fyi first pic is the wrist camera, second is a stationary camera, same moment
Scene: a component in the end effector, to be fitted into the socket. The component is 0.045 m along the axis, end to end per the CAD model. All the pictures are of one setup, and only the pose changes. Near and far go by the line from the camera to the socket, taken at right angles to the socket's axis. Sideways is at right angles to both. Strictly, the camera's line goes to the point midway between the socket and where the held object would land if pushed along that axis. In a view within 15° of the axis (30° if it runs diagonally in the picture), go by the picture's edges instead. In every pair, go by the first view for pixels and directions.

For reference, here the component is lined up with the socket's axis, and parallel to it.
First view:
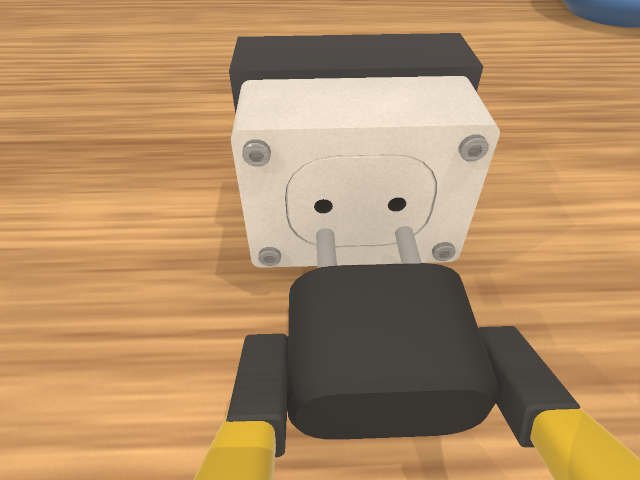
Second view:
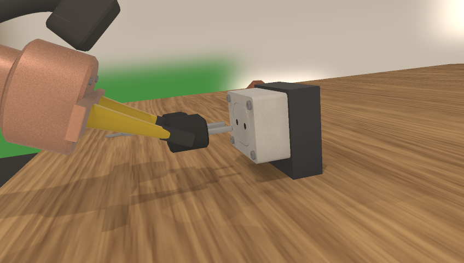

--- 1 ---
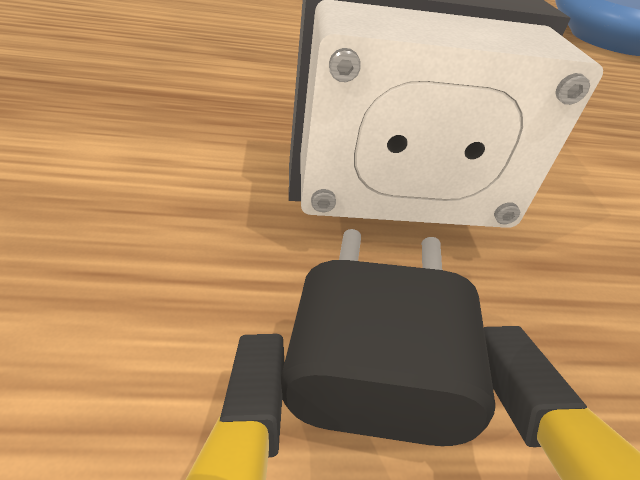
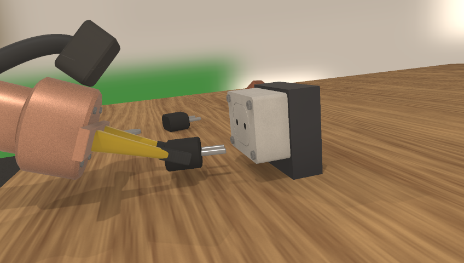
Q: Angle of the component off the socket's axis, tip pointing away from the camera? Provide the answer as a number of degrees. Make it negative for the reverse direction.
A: 5.4

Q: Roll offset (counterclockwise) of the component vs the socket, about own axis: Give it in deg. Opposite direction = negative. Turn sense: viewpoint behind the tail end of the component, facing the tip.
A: 7.0

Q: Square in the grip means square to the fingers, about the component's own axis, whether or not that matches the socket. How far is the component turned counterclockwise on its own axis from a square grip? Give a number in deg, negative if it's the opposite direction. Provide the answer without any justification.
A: -0.1

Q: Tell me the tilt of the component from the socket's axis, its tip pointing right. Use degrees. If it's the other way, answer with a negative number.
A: 9.9

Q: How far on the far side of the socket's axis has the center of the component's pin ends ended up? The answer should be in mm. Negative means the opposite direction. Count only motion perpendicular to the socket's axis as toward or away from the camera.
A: 13
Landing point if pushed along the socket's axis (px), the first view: [384, 208]

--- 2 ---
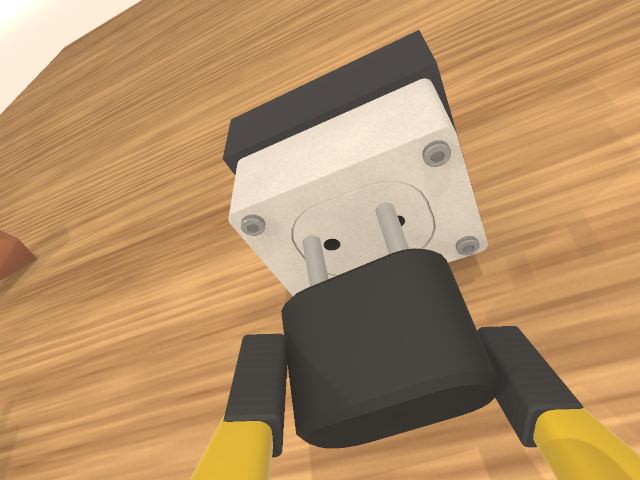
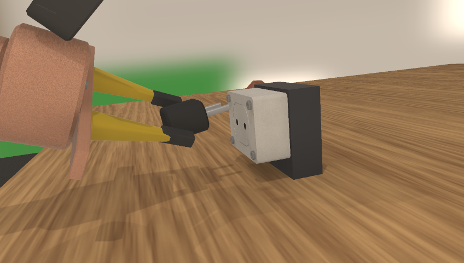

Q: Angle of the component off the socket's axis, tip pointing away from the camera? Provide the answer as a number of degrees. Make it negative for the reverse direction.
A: -7.5

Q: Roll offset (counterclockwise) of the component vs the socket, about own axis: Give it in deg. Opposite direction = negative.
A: 1.5

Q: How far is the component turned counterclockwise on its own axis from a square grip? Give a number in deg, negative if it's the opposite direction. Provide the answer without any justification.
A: 26.3

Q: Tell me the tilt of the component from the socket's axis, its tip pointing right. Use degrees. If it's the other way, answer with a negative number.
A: -6.2

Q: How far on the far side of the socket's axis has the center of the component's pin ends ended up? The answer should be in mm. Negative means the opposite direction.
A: -15
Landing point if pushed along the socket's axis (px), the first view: [343, 194]

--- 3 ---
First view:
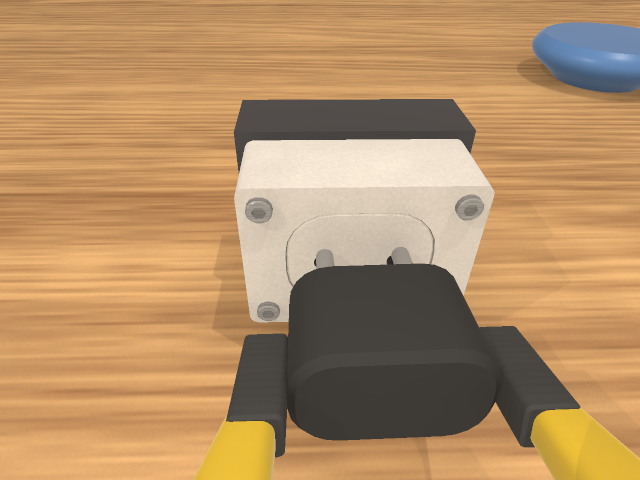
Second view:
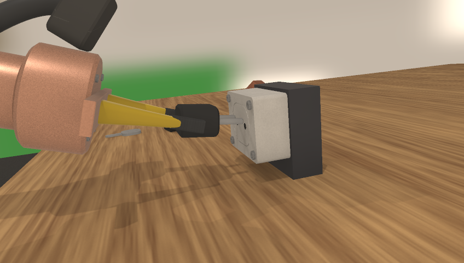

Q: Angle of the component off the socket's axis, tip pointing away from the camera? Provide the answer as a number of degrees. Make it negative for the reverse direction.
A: 6.9

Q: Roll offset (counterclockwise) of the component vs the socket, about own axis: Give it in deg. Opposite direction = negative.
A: 1.0

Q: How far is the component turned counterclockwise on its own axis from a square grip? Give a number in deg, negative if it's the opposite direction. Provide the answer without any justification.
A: 0.0

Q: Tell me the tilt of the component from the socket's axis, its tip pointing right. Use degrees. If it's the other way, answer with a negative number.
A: -1.3

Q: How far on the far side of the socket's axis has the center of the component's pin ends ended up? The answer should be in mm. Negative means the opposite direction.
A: -4
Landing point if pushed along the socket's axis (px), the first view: [361, 250]
